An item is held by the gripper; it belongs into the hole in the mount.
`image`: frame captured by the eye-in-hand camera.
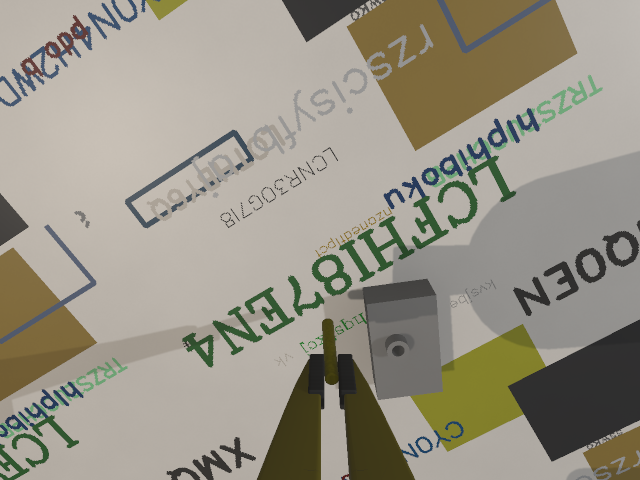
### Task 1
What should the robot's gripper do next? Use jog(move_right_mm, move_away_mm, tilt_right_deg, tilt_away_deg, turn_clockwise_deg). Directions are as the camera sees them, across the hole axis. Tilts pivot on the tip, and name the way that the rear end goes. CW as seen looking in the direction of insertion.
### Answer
jog(27.6, 21.0, 0, -3, 0)
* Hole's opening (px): (398, 350)
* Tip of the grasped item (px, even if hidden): (327, 322)
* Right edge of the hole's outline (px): (404, 349)
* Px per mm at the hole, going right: 2.3
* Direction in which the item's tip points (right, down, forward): [-0.03, -0.37, 0.93]
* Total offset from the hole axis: 34.7 mm
